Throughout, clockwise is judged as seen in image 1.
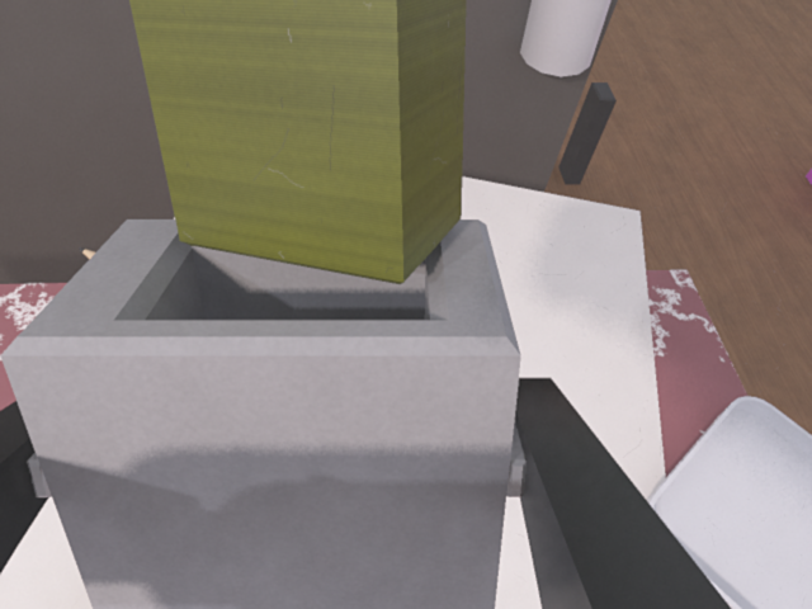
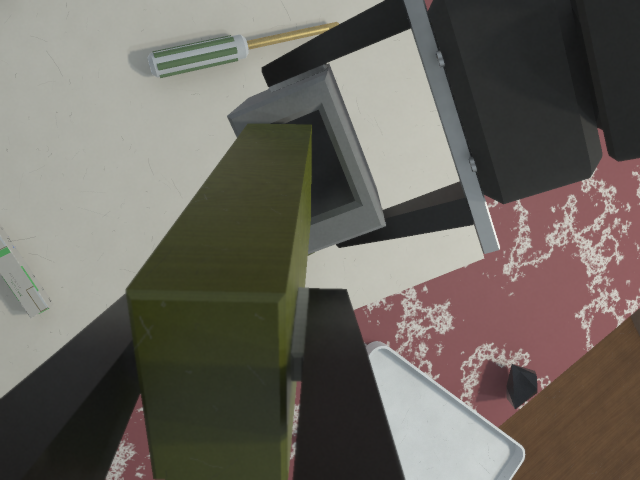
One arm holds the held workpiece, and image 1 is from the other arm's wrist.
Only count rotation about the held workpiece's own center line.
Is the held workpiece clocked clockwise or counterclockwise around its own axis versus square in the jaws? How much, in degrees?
0°
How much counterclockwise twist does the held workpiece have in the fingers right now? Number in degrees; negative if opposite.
0
